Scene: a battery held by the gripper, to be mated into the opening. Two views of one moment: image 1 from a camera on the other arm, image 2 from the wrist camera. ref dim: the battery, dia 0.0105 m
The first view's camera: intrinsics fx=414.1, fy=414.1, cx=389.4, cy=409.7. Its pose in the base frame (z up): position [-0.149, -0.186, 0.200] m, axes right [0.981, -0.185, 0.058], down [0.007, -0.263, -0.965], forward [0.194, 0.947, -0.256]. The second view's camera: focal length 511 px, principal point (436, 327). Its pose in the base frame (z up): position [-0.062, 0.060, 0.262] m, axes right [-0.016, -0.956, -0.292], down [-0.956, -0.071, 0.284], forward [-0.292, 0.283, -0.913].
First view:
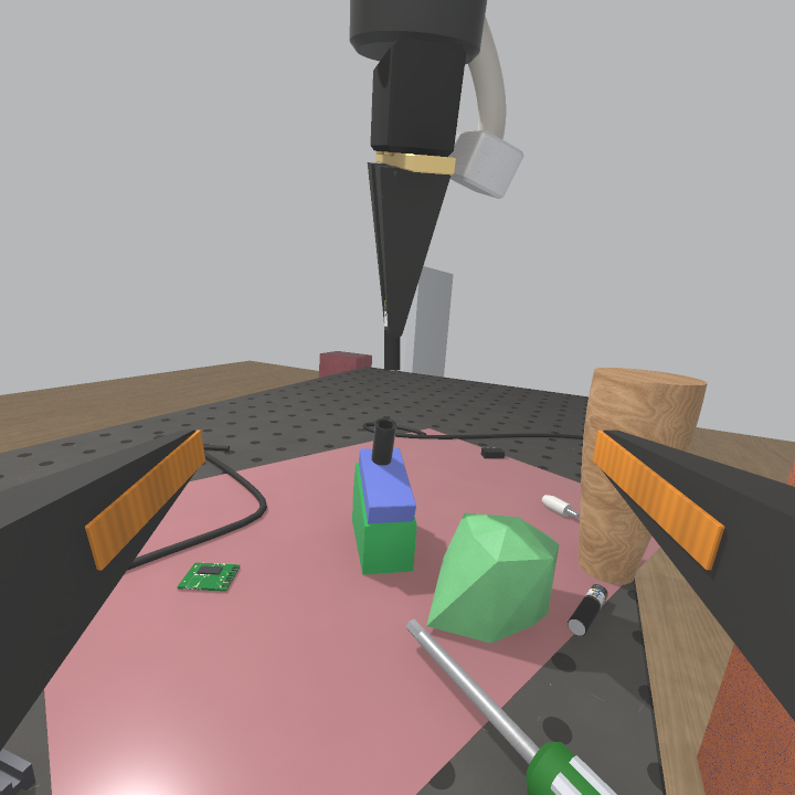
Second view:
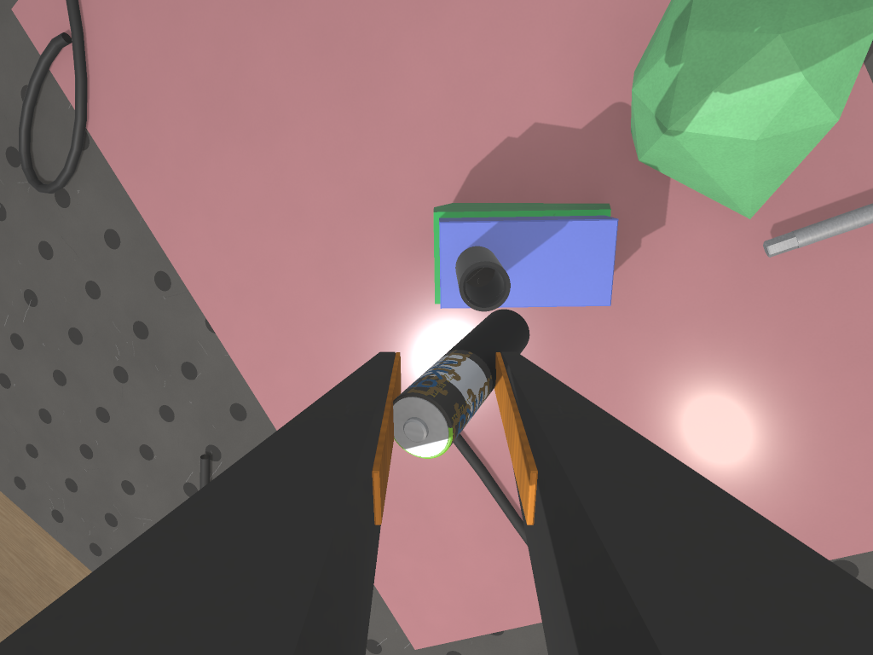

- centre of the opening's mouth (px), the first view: (385, 423)
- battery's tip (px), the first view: (392, 370)
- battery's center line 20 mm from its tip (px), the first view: (392, 339)
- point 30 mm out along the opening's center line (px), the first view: (390, 386)
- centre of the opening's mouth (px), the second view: (484, 286)
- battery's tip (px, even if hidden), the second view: (506, 331)
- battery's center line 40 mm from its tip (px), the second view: (429, 415)
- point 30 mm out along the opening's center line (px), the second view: (496, 313)
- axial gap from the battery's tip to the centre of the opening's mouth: 43 mm
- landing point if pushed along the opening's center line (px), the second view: (487, 288)
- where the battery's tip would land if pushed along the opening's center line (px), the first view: (385, 424)

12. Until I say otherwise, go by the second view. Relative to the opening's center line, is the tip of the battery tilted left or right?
right

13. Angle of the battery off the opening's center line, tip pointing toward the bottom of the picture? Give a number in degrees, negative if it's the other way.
-2.2

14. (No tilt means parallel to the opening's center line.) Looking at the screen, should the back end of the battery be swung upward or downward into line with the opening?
upward

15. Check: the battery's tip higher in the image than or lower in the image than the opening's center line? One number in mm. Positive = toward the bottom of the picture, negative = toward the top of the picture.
1

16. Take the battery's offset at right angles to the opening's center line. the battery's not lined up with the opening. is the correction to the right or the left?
to the left

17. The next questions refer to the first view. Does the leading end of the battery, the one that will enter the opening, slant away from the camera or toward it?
toward

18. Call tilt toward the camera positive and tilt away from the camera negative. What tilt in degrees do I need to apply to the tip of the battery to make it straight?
-23.0°
